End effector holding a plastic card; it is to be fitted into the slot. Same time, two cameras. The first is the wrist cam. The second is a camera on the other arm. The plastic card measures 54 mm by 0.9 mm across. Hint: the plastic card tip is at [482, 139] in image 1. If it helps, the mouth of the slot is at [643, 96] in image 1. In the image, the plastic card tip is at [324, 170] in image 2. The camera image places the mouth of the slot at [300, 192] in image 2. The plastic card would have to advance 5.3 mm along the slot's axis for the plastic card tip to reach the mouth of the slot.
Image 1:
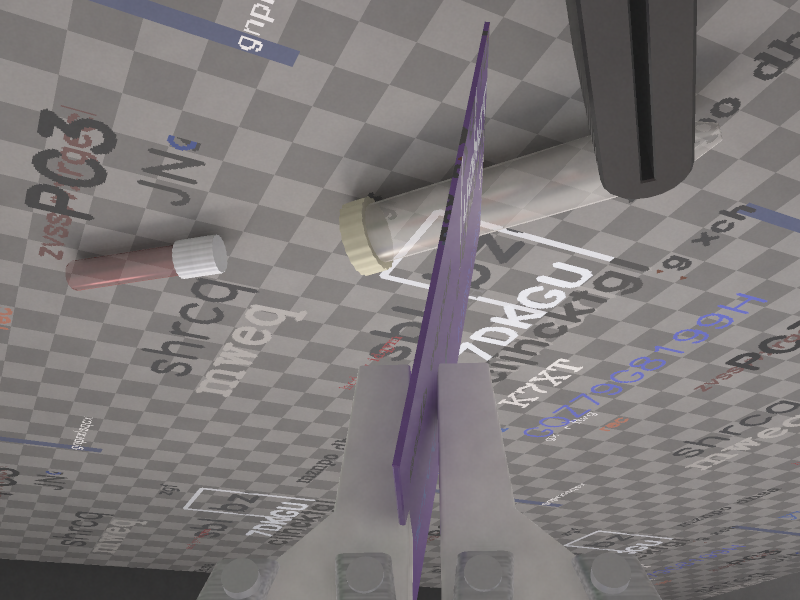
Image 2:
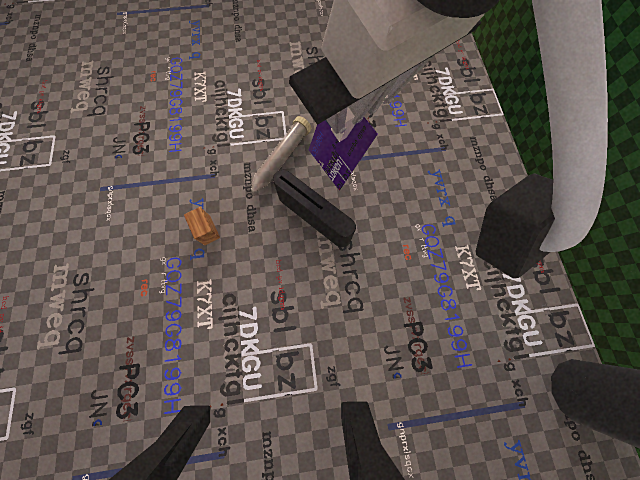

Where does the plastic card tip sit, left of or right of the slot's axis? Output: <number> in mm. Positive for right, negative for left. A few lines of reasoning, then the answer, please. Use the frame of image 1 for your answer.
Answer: Leading end at [482, 139], slot at [643, 96]
Gap along the axis ≈ 5.3 mm
Pushed straight in, it lands at [479, 119]
Its miss has a component of 165.4 px left
Scale that way ≈ 5.11 px/mm
Offset = 165.4 / 5.11 = 32.4 mm
=> -32.4

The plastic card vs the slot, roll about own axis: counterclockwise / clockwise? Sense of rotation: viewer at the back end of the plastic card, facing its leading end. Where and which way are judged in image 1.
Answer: clockwise

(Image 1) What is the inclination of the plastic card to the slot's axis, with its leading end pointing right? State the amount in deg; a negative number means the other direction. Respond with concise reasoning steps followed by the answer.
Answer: Leading end at [482, 139]
50 mm back along its center line: [444, 342]
If it were straight, that would be at [508, 362]
The difference has a component of 54.2 px left
At about 5.95 px/mm, that's 54.2 / 5.95 = 9.1 mm
Its back end leans asin(9.1 / 50) = 10° that way, so its leading end points right
=> 10

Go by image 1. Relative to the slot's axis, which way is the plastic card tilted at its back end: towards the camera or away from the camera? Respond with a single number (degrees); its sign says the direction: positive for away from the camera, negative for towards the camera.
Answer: -9
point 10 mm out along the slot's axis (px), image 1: [653, 133]
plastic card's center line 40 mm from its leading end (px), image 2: [335, 145]
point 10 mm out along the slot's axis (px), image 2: [300, 187]
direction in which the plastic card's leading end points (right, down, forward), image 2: [-0.25, 0.30, 0.92]
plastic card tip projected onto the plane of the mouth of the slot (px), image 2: [323, 172]
